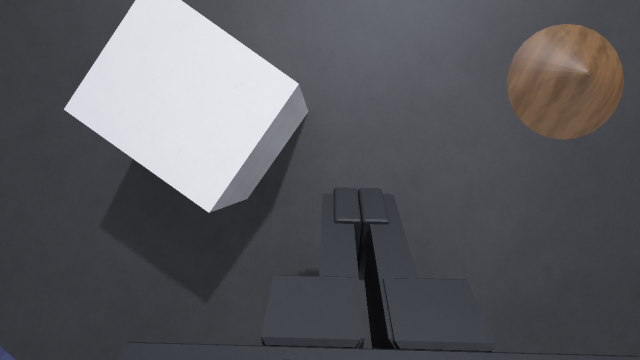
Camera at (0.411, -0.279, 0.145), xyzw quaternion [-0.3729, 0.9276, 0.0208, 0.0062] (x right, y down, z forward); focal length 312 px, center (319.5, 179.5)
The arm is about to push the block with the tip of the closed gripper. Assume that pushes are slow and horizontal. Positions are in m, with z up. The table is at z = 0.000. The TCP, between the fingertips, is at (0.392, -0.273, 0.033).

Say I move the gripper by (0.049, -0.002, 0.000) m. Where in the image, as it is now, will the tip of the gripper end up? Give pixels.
(260, 117)

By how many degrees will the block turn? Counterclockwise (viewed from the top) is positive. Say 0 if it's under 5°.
16
